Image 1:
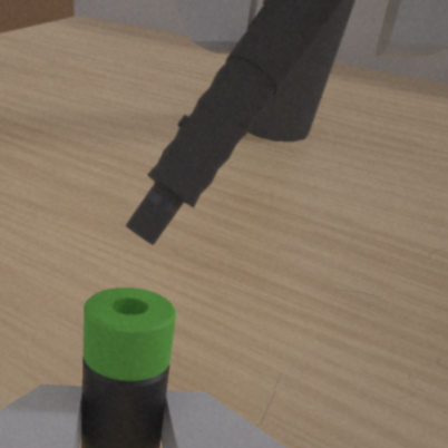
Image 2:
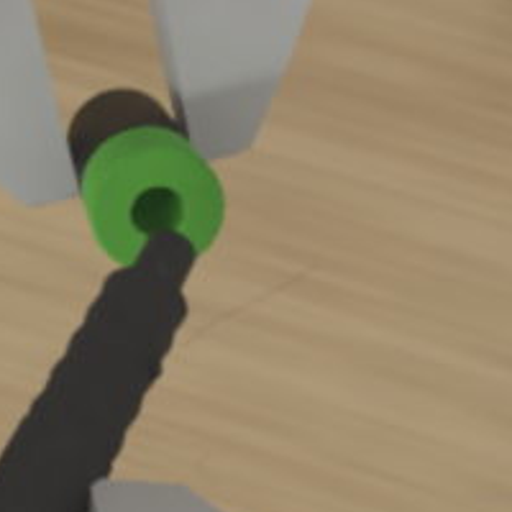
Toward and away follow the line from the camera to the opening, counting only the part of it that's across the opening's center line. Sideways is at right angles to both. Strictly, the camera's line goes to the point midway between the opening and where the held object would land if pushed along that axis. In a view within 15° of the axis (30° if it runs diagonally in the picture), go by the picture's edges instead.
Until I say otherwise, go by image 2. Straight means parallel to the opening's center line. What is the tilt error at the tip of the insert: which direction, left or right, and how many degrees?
Right, 34°
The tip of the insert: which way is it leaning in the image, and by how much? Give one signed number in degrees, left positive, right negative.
-34°
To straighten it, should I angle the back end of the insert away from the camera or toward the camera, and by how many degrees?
Toward the camera, 5 degrees
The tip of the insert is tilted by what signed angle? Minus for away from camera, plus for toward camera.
+5°
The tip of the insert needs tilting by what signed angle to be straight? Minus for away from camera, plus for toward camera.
-5°
